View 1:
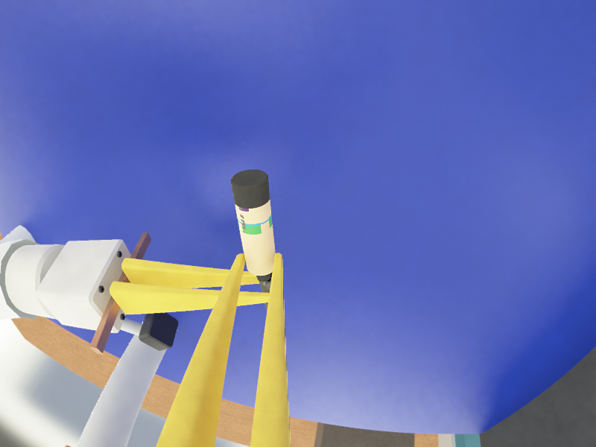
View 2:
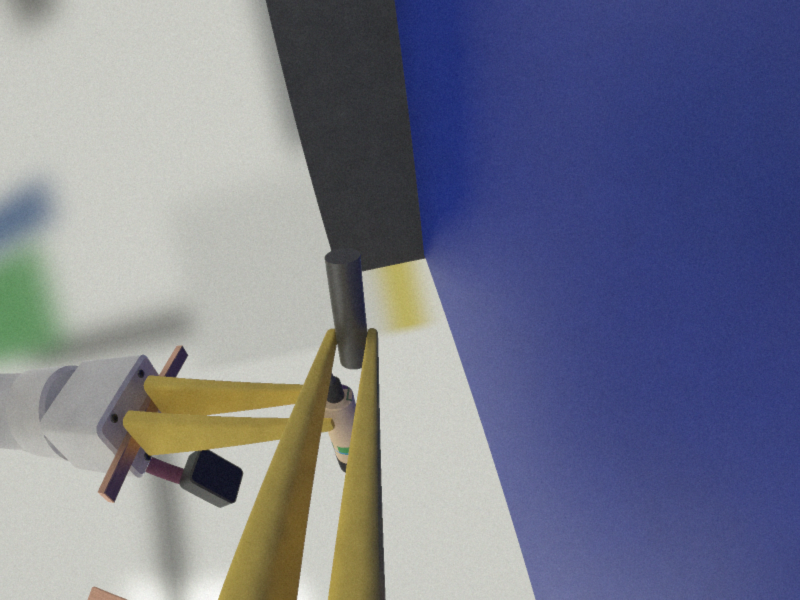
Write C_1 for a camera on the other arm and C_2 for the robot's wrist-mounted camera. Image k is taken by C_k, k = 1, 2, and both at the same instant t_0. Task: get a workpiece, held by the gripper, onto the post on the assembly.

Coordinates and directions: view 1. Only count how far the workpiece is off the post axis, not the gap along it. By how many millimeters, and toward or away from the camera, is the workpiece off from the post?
11.9 mm away from the camera.

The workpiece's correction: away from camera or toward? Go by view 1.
Toward the camera.

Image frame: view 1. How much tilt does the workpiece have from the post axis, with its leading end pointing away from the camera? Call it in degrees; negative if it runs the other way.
-2

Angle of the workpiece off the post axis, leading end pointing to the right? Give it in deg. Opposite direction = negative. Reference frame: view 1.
-2
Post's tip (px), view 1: (264, 283)
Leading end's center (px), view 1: (267, 275)
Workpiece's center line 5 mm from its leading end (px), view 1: (268, 281)
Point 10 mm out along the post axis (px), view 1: (266, 294)
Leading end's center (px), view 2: (355, 359)
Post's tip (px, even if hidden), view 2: (328, 372)
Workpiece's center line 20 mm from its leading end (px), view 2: (349, 319)
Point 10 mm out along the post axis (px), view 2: (323, 354)
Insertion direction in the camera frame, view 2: [0.08, 0.82, 0.56]
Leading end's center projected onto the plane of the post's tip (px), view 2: (357, 371)
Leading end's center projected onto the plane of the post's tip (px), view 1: (266, 268)
